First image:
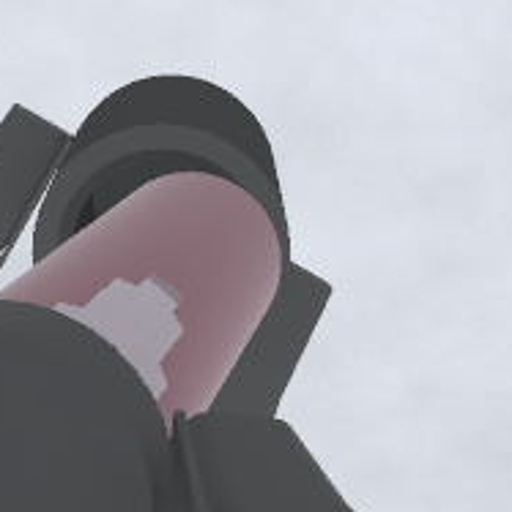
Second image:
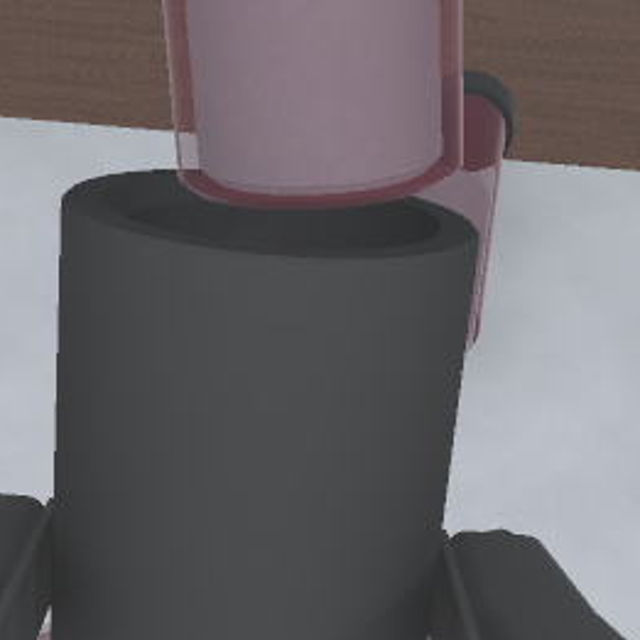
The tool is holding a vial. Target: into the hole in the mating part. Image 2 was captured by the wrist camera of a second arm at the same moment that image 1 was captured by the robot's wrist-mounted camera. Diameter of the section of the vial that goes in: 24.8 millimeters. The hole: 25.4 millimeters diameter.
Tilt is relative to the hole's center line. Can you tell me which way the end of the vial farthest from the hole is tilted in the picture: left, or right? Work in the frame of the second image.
Left
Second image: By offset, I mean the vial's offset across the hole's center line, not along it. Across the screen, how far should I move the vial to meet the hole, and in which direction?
4 mm to the left
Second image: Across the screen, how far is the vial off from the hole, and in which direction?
4 mm to the right
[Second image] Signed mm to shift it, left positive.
4 mm
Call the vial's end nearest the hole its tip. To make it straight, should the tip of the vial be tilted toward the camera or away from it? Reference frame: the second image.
The tip should be tilted 3° toward the camera.
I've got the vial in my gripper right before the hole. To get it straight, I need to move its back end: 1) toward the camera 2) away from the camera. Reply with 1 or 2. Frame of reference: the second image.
2
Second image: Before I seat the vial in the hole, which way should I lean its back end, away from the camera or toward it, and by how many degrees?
Away from the camera, by 3 degrees.
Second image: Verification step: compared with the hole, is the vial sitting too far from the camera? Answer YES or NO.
YES
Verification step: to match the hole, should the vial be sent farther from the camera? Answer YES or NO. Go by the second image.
NO
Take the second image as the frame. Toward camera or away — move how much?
2 mm toward the camera.
